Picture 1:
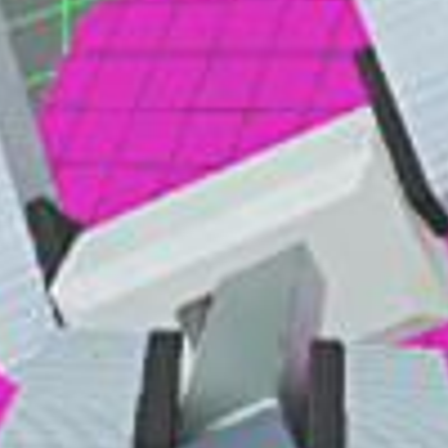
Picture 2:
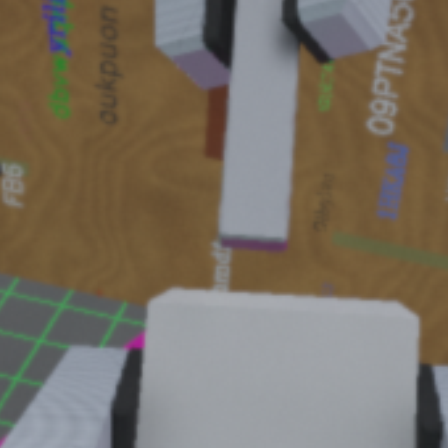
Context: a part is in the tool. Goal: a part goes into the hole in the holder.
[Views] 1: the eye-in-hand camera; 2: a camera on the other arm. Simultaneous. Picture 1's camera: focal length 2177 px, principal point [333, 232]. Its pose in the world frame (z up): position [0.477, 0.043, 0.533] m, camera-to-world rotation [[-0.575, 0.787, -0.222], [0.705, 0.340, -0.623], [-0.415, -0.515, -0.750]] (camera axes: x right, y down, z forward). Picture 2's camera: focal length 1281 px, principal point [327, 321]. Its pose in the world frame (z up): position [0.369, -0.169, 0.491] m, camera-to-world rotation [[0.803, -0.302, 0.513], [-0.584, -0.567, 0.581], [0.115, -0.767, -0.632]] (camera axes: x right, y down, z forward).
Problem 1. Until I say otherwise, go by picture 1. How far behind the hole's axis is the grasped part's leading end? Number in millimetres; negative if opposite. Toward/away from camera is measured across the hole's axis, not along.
-6
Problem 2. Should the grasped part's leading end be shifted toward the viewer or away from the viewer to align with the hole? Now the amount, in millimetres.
6 mm away
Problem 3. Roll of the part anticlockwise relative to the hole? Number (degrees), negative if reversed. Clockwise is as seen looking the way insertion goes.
2
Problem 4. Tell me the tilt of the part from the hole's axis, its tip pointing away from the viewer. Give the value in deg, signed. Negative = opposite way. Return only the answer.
0
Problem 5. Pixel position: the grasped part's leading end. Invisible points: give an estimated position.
[272, 284]
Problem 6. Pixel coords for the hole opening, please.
[234, 318]
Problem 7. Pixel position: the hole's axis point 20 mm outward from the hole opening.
[211, 402]
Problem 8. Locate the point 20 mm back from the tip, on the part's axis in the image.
[253, 369]
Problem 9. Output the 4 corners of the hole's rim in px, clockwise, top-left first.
[172, 311], [268, 269], [296, 325], [200, 367]
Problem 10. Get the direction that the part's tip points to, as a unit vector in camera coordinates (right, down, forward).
[0.04, -0.29, 0.96]
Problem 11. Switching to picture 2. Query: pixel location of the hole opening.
[295, 308]
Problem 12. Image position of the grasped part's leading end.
[252, 245]
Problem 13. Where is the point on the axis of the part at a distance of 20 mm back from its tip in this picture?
[263, 91]
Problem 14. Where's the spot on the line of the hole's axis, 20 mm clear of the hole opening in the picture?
[305, 154]
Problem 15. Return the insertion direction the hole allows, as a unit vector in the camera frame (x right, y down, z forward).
[-0.05, 0.97, -0.25]
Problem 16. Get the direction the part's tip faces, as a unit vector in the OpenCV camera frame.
[-0.05, 0.97, -0.26]
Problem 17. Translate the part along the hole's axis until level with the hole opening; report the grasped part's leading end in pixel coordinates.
[248, 299]
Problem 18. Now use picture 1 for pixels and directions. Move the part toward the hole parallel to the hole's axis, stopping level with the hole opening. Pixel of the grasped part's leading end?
[277, 260]
